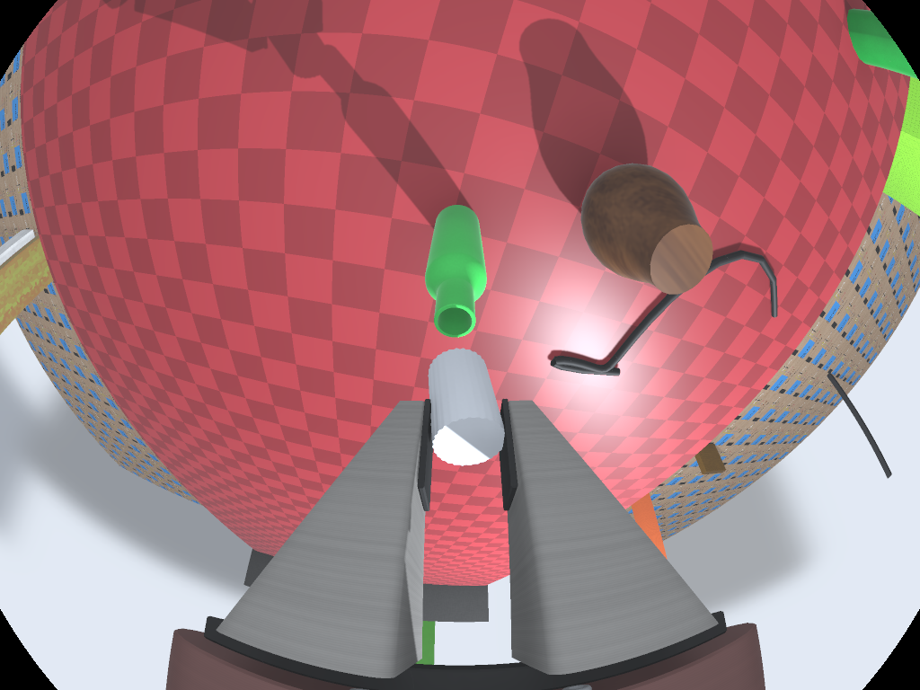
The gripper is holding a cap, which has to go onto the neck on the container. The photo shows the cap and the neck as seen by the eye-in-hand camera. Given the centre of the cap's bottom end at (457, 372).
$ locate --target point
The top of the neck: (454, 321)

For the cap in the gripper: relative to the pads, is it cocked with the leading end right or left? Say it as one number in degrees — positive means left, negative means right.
6
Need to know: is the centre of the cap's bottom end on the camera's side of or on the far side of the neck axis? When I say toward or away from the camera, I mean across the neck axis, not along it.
Far side
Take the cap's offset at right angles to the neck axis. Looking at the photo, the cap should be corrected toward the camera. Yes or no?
Yes
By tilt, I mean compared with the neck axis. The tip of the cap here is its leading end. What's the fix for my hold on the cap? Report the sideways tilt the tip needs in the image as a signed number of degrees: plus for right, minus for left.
6°
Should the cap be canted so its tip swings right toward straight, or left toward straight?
Right
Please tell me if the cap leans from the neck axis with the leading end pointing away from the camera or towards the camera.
Away
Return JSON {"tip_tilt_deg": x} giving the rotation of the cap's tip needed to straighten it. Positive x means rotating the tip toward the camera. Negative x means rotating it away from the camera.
{"tip_tilt_deg": 8}
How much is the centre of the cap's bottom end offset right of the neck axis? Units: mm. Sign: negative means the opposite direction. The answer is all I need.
1.2
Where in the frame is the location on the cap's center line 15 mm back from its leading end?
(463, 404)
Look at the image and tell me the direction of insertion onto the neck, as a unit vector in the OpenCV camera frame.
[0.00, -0.65, 0.76]
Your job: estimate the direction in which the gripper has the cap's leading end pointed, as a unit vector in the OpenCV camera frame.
[-0.11, -0.53, 0.84]
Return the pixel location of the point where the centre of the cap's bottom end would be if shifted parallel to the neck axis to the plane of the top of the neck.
(457, 350)
